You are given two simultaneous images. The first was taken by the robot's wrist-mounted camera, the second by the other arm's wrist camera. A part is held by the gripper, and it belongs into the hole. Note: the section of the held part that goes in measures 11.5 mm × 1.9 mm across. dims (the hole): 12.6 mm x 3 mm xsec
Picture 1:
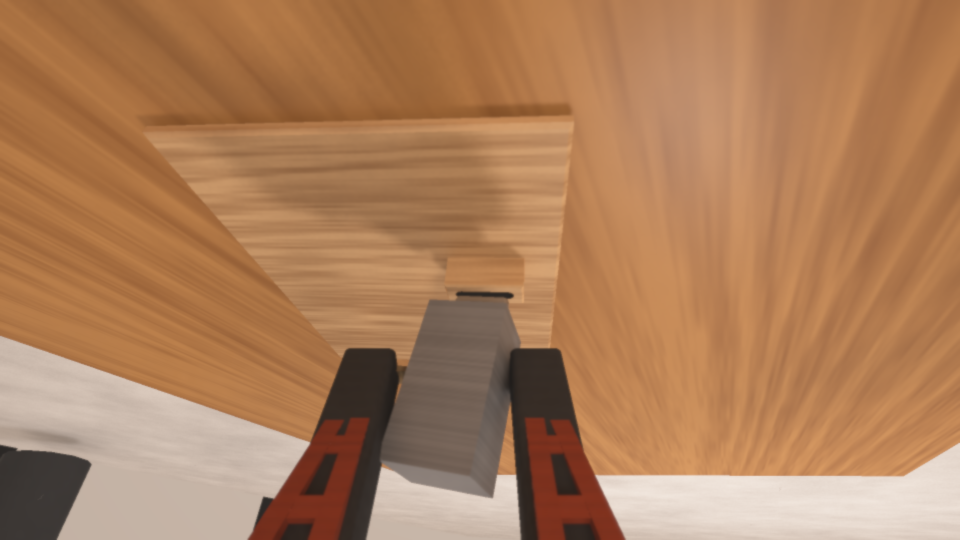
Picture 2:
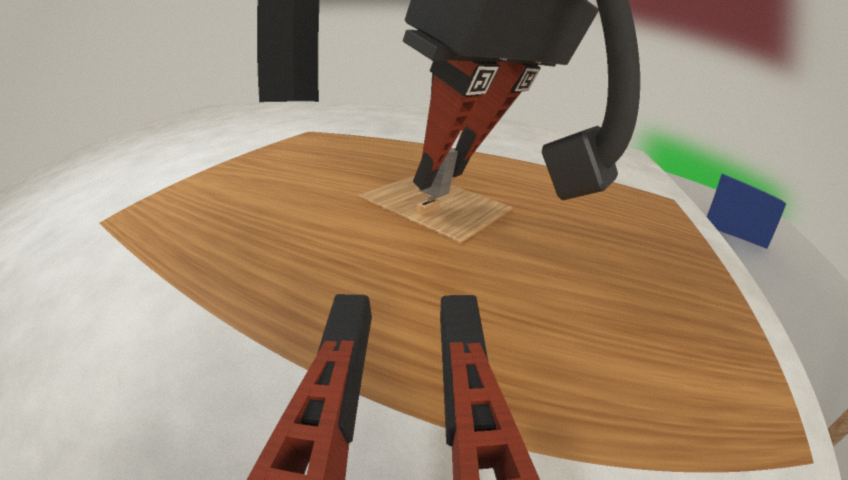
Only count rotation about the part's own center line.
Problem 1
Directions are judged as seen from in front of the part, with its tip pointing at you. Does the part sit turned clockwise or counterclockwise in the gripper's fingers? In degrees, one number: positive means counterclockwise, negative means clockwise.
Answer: -15
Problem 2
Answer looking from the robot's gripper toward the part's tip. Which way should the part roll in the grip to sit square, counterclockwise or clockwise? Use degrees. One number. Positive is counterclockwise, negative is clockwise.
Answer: -15
